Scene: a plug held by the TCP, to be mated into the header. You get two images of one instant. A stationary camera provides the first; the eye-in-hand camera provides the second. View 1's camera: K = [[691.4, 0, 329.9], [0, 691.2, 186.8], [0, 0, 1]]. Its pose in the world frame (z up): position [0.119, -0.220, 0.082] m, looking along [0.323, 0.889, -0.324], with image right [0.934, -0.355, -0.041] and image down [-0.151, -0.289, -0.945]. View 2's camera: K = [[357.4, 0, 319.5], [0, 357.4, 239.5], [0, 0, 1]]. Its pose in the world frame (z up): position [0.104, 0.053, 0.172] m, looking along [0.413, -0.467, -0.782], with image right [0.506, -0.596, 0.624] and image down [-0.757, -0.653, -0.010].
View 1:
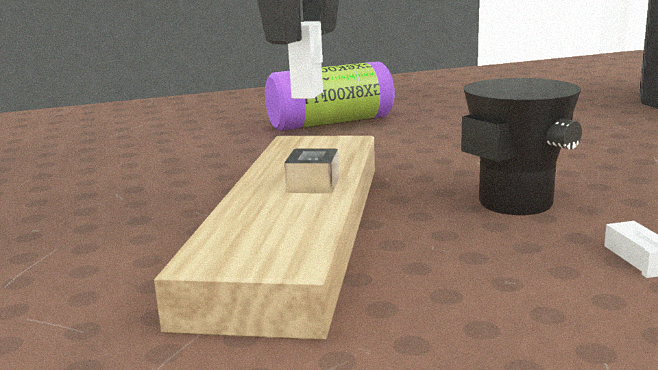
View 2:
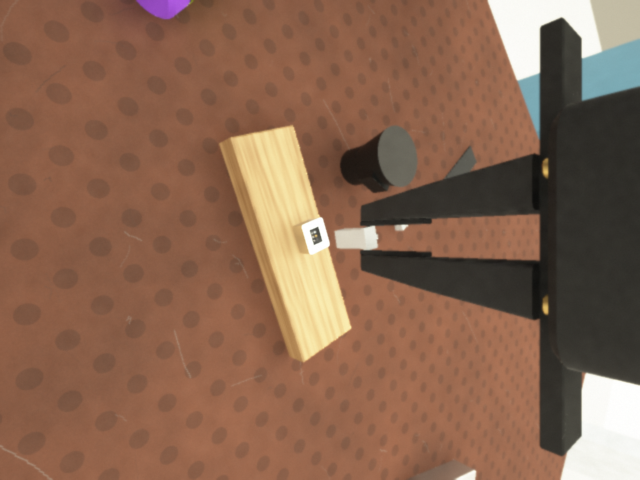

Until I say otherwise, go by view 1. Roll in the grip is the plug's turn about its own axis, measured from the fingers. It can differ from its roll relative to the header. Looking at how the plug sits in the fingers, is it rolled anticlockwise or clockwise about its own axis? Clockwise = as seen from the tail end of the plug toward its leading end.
Anticlockwise

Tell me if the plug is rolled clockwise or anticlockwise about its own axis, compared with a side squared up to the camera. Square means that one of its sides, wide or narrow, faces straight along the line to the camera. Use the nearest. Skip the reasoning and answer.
Clockwise
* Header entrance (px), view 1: (311, 155)
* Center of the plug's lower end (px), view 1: (307, 95)
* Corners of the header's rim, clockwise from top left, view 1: (303, 151), (325, 151), (321, 160), (297, 160)
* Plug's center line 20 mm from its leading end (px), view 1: (303, 24)
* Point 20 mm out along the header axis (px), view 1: (308, 89)
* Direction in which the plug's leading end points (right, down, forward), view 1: [0.05, 0.94, 0.33]
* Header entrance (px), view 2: (316, 235)
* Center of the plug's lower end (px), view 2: (340, 238)
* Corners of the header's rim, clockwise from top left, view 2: (308, 229), (318, 225), (323, 241), (313, 246)
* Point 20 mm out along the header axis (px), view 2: (341, 235)
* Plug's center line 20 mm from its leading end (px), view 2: (370, 238)
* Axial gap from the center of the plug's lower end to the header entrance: 18.4 mm
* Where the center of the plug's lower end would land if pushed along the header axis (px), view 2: (316, 238)
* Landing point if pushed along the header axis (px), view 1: (310, 157)

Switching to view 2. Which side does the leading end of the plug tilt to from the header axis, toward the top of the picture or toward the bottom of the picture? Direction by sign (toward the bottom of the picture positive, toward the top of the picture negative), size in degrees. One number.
0
